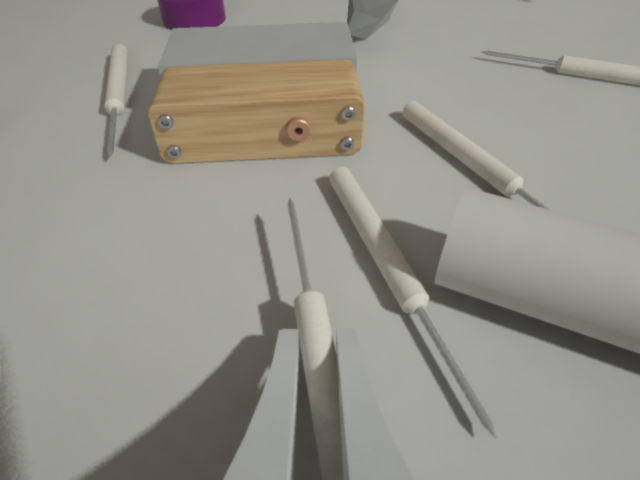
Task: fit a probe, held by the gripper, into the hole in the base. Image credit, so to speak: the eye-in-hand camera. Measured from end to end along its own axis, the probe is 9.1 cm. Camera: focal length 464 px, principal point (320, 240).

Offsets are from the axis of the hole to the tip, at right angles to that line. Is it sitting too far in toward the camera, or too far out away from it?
Too far out away from it

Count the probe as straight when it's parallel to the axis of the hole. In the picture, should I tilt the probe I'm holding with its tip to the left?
No

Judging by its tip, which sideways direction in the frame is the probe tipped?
Left

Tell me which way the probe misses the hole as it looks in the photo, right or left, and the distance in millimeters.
Left, 4 millimeters

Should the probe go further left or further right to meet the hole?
right

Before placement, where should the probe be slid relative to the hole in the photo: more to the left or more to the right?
It should be slid more to the right.

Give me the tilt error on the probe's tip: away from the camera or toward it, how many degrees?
Toward the camera, 4.3°

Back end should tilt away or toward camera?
toward

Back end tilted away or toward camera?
away
